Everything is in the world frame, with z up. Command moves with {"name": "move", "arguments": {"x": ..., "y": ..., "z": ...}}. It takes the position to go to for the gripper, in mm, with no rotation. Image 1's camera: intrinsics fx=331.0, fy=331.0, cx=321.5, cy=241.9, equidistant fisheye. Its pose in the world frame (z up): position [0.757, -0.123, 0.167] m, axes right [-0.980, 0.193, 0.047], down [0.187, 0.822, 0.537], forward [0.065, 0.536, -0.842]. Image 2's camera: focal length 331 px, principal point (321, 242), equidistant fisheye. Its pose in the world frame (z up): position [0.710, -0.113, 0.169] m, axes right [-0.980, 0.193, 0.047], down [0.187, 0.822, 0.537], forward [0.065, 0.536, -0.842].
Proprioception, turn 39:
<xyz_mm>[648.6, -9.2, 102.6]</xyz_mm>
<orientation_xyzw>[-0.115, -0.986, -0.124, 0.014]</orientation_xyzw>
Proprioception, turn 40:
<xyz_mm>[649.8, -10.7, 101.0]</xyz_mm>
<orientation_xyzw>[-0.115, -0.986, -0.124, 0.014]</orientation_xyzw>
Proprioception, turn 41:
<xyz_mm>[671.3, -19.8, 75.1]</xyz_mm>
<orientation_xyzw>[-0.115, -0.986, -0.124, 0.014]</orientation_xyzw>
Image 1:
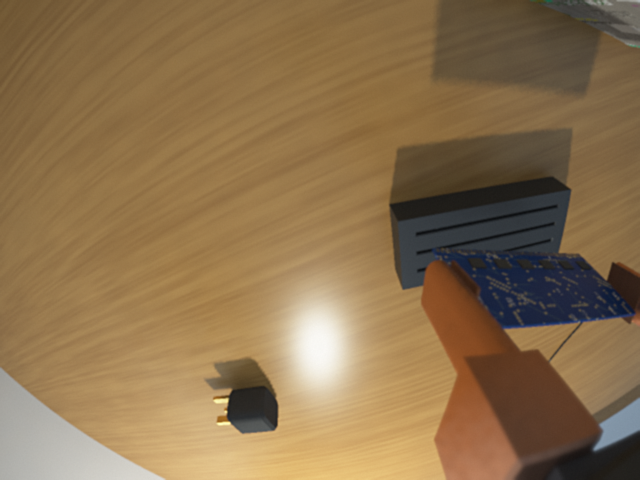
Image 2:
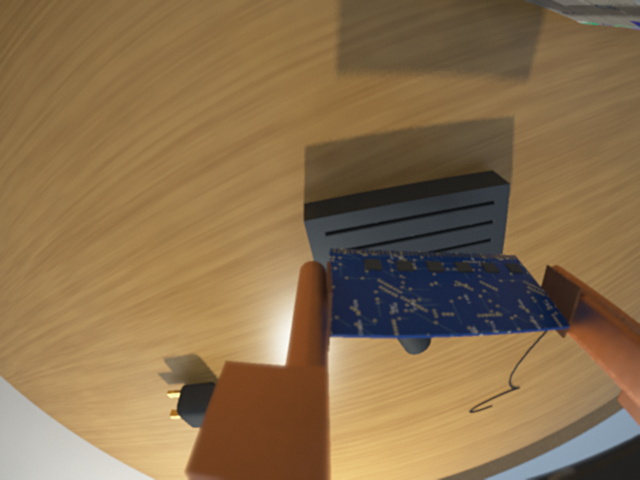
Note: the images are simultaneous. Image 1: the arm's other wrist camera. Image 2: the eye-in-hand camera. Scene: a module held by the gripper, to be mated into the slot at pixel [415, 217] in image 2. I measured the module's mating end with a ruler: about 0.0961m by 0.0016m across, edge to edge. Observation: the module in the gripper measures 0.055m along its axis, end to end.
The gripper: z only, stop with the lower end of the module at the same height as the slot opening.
{"name": "move", "arguments": {"x": 671.3, "y": -19.8, "z": 49.3}}

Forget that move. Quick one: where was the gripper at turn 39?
[648.6, -9.2, 102.6]

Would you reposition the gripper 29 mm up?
{"name": "move", "arguments": {"x": 671.3, "y": -19.8, "z": 104.1}}
